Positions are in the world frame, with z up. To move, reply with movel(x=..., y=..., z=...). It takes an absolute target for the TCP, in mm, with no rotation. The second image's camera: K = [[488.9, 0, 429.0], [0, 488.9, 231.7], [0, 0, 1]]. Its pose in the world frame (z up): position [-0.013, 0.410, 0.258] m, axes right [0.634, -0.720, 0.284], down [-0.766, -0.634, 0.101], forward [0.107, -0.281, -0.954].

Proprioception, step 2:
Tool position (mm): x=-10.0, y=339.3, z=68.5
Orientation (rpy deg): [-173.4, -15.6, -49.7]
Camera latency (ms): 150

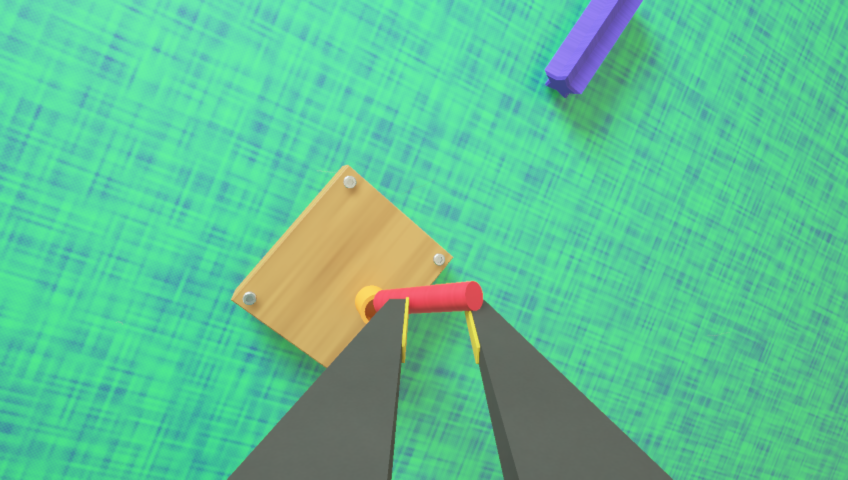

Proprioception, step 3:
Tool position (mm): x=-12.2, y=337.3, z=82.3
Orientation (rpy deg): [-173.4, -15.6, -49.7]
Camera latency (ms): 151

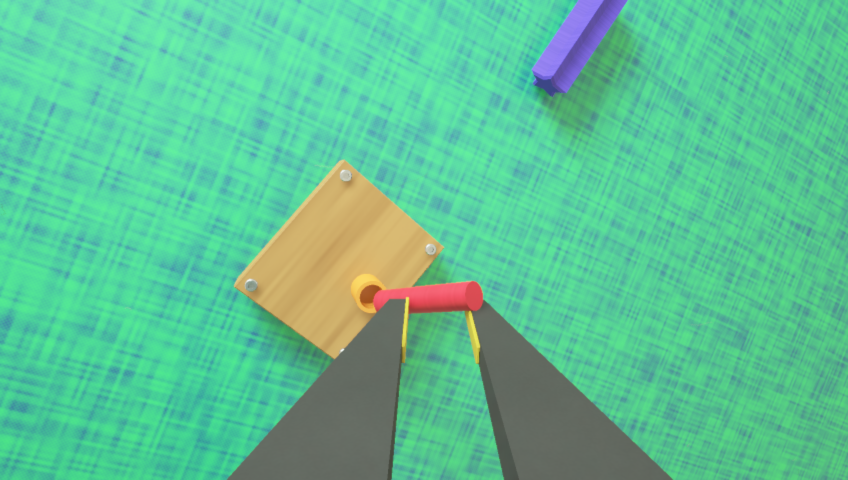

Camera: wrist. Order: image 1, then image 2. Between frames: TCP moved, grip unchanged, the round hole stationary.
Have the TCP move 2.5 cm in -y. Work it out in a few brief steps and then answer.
Now at x=-12.2, y=337.3, z=82.3
Move by x=0.0, y=-25.0, z=0.0
x: -12.2 + 0.0 = -12.2
y: 337.3 - 25.0 = 312.3
z: 82.3 + 0.0 = 82.3
=> movel(x=-12.2, y=312.3, z=82.3)

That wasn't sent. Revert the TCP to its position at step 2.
movel(x=-10.0, y=339.3, z=68.5)
